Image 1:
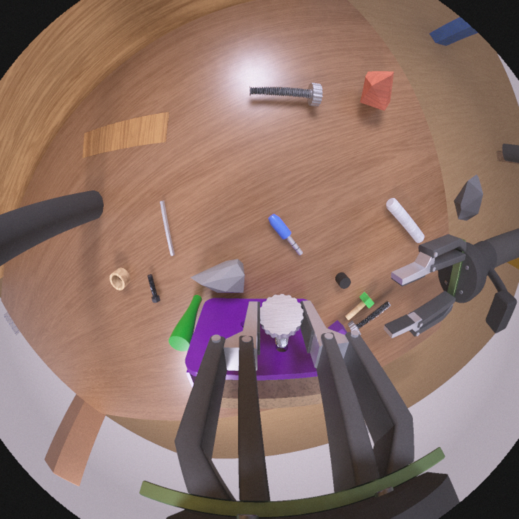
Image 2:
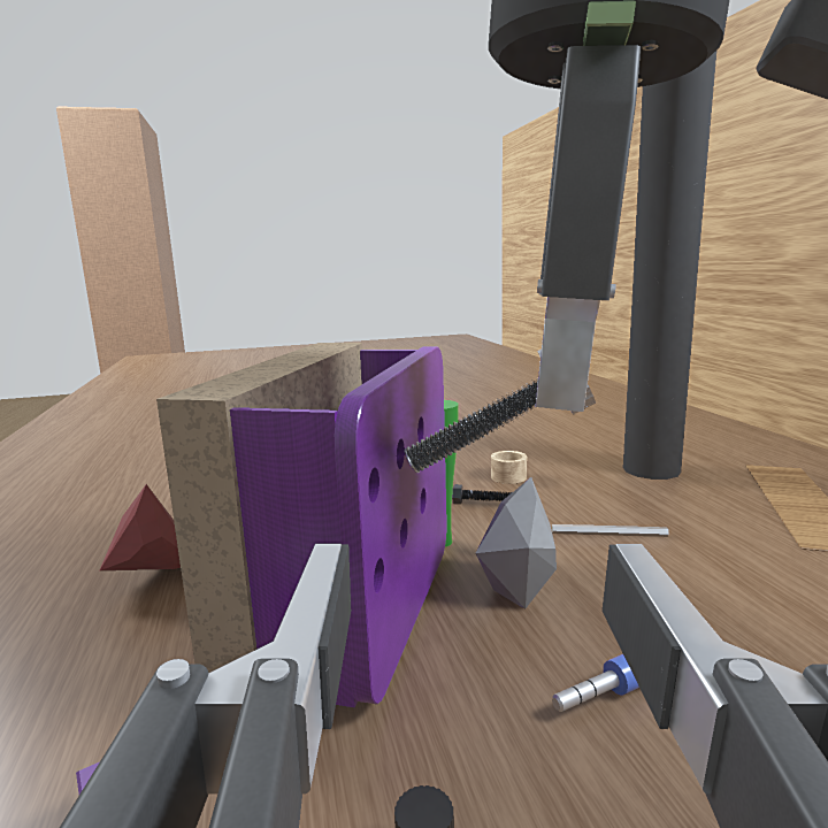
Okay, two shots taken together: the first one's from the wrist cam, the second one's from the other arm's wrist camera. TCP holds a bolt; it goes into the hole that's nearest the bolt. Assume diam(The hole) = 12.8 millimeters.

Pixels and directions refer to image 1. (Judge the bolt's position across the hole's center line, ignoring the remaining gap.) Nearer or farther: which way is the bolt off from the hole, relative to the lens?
Farther

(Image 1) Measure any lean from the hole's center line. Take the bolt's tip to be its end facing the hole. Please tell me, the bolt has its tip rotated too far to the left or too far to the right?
Too far to the right.

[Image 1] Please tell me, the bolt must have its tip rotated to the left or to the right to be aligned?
To the left.

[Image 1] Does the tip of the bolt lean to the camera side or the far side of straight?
It leans to the far side, by 30°.

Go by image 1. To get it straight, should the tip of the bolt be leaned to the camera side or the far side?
Lean it 30° to the camera side.

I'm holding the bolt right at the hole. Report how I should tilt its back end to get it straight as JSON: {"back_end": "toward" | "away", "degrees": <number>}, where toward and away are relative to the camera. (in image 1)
{"back_end": "away", "degrees": 30}
